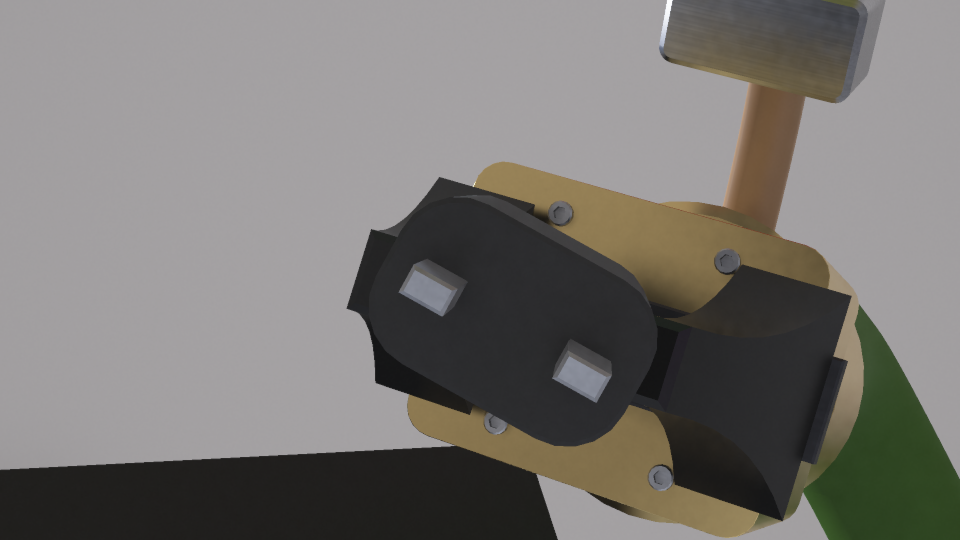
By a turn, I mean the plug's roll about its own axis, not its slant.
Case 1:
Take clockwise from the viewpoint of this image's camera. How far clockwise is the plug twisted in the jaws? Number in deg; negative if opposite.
13
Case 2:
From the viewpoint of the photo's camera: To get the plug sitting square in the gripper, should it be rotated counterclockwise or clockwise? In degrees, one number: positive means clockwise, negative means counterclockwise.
-13
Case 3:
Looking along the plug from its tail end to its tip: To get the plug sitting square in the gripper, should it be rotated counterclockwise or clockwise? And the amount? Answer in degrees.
Clockwise, 13°
